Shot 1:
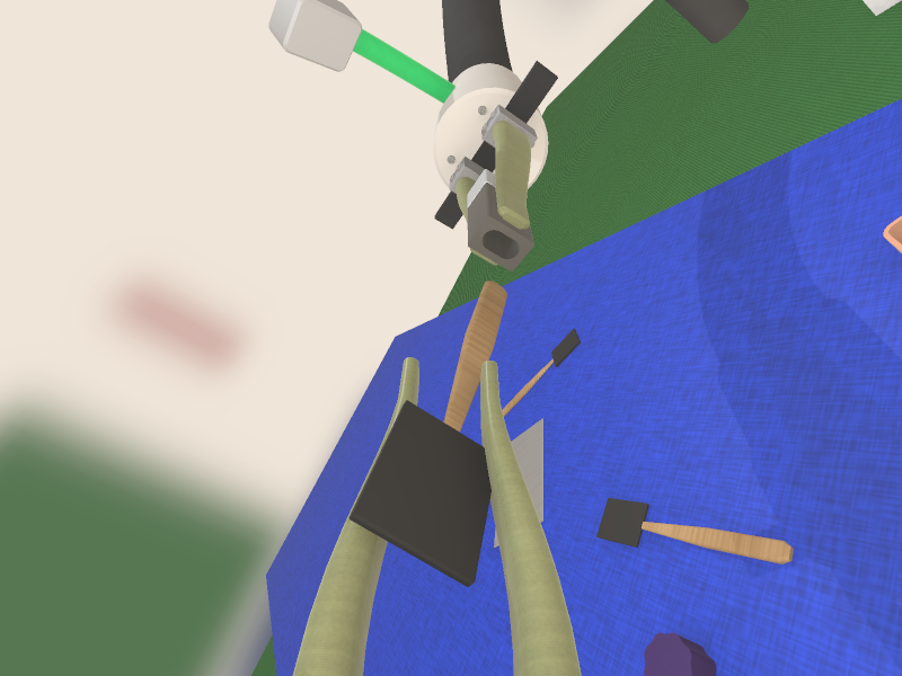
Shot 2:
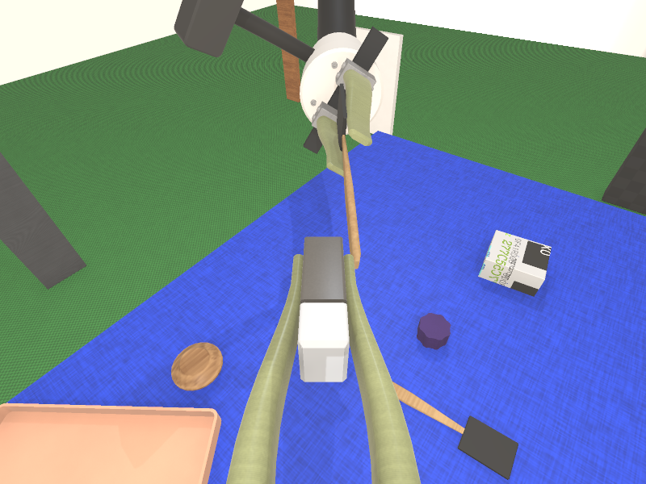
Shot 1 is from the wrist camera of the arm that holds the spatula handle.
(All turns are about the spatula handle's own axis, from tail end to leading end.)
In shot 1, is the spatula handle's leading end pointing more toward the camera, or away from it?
Away
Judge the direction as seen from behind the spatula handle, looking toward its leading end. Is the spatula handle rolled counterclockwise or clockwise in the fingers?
Clockwise
